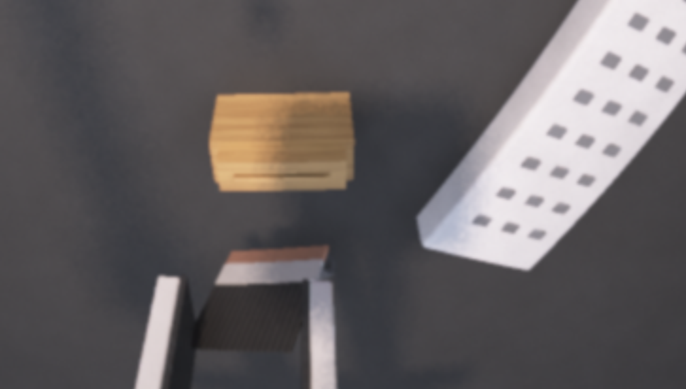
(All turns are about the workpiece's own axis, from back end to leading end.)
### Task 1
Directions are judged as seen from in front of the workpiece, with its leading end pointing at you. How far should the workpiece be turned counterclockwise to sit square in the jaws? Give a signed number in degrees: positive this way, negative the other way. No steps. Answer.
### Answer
+19.6
